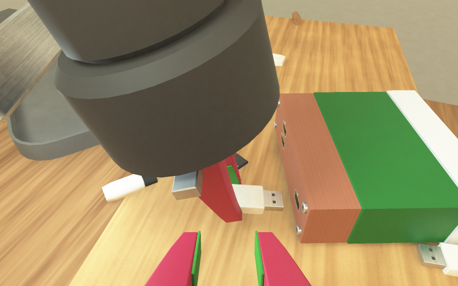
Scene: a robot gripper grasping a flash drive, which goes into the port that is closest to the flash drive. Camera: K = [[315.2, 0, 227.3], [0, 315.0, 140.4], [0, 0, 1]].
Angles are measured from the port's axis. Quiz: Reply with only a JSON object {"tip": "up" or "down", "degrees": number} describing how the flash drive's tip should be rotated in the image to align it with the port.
{"tip": "up", "degrees": 4}
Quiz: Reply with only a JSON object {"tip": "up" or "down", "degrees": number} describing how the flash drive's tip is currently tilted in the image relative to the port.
{"tip": "down", "degrees": 4}
